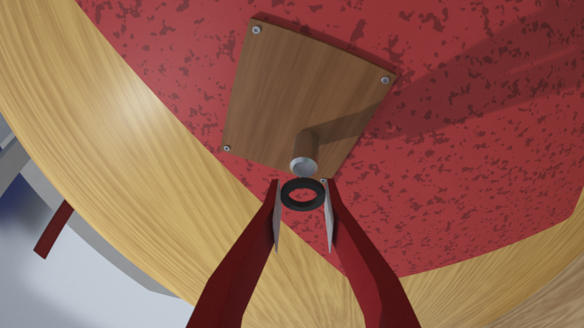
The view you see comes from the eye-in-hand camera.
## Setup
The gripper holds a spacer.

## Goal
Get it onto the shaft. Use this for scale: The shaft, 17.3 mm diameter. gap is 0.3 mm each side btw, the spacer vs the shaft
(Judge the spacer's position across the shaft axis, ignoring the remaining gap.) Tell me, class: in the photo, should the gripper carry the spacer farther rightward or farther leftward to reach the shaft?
It should carry it farther leftward.
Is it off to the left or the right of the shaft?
right
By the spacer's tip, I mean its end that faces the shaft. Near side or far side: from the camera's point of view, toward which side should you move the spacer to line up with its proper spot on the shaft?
Near side
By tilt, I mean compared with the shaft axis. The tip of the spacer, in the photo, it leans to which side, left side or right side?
left
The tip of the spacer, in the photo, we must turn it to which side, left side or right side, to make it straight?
right
